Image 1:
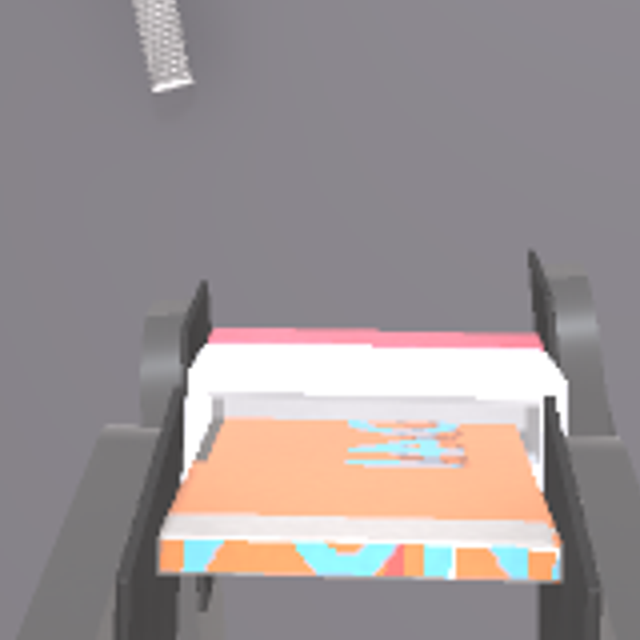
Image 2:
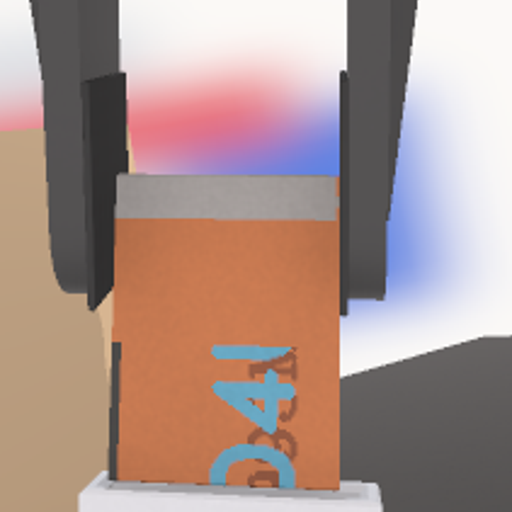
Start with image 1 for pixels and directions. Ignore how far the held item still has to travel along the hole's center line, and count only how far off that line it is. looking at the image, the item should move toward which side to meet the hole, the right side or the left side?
the right side
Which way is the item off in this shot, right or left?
It's off to the left.
